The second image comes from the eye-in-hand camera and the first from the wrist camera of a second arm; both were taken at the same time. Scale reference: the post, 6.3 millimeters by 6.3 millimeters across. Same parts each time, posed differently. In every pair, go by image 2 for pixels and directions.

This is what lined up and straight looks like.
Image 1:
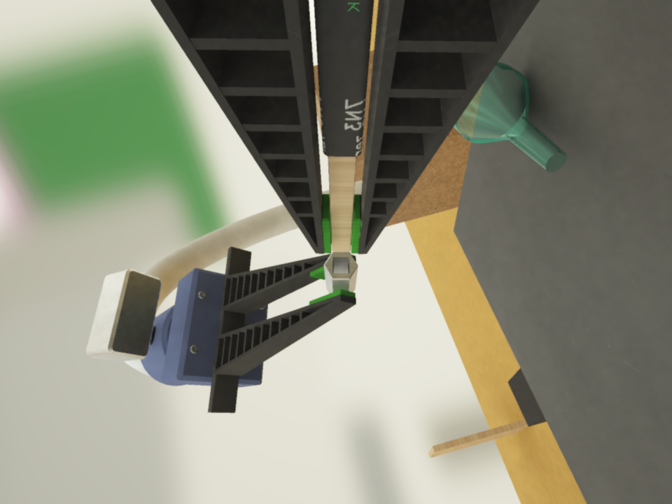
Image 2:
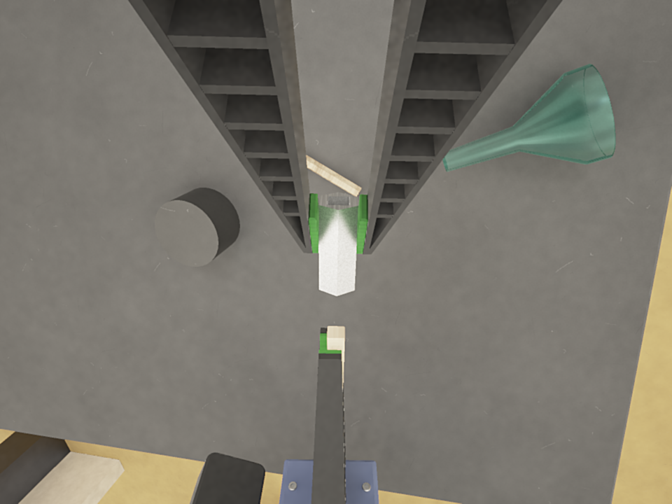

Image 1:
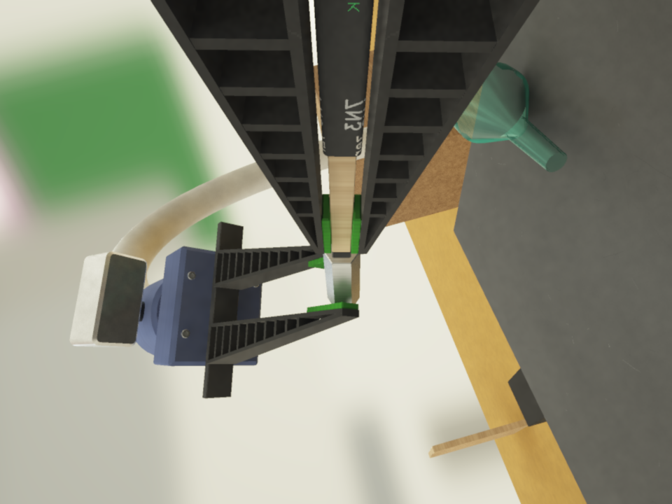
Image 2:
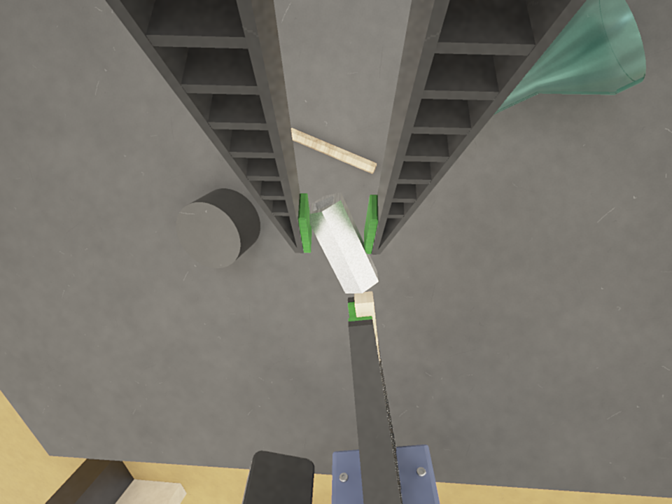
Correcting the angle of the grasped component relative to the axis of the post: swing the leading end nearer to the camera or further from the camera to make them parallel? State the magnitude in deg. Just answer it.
2° further

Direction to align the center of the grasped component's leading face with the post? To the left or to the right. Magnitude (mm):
0.1 mm right

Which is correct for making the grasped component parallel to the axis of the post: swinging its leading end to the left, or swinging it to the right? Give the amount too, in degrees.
17° left
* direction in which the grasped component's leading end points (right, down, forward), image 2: [0.40, 0.81, 0.42]

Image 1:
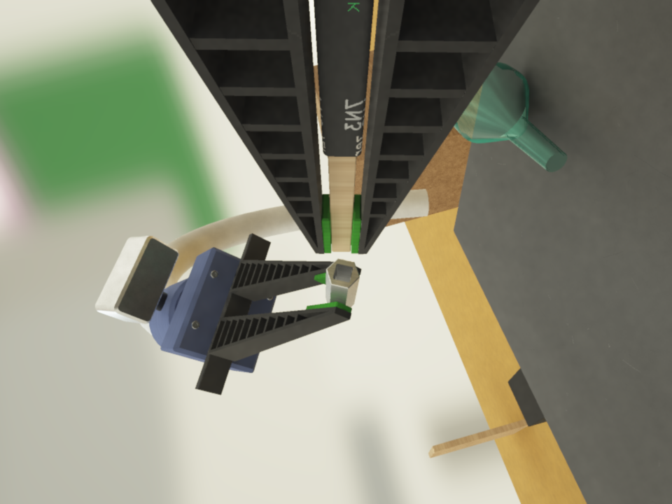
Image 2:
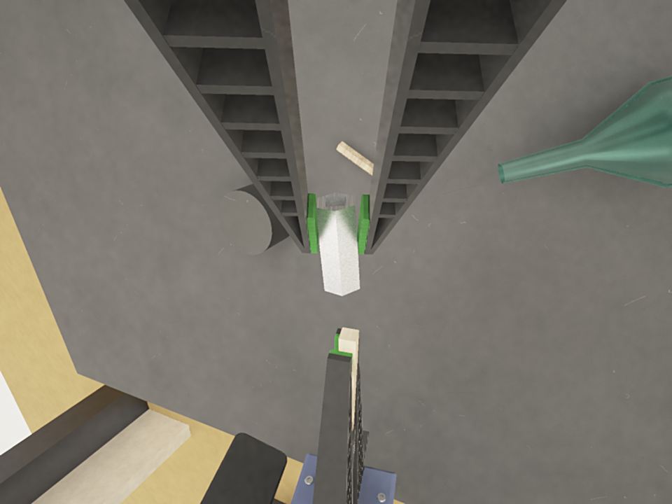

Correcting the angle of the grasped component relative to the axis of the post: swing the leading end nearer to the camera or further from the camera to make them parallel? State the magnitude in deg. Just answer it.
1° nearer

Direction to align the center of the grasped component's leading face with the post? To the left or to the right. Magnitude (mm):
3.0 mm right

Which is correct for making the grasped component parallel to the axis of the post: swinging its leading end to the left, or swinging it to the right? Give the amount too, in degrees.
5° left
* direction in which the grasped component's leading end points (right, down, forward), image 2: [0.07, 0.85, 0.52]
